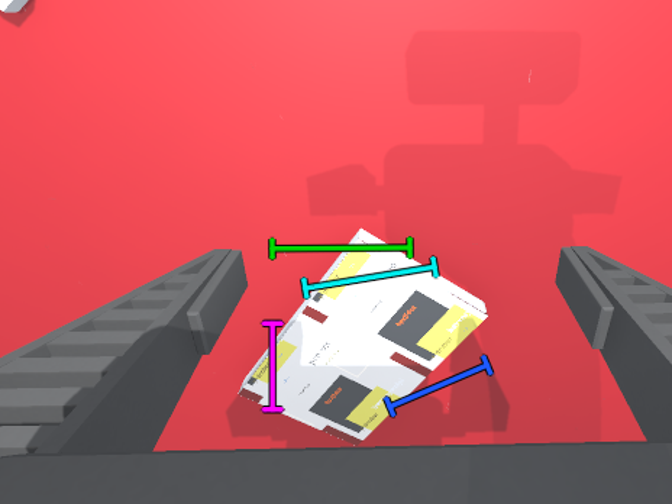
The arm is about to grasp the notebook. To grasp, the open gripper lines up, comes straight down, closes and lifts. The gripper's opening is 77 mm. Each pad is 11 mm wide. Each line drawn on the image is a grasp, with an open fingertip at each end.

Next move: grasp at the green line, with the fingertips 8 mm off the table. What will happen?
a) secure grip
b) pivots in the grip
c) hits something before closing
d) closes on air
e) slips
e
